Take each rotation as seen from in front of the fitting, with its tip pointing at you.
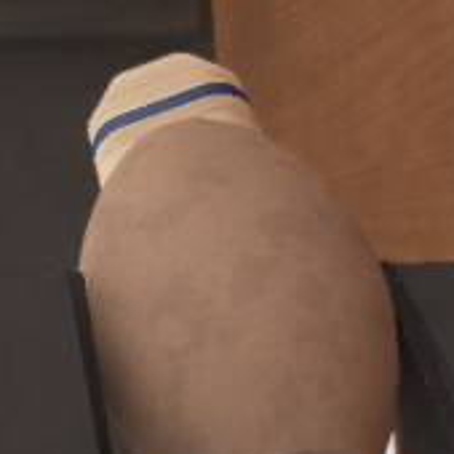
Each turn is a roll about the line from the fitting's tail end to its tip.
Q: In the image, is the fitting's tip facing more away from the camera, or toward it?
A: Away
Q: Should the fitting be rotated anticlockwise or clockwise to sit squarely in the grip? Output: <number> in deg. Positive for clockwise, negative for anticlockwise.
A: -21
